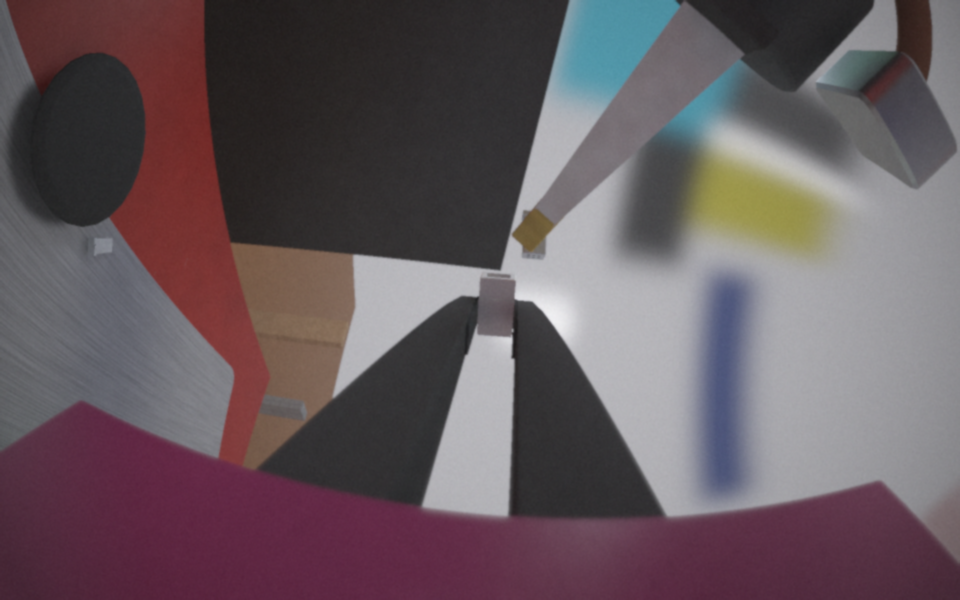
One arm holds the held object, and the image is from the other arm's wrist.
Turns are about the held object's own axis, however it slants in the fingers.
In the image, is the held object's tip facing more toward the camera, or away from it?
Toward
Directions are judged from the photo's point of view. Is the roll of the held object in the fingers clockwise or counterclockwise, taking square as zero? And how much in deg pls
Clockwise, 32°
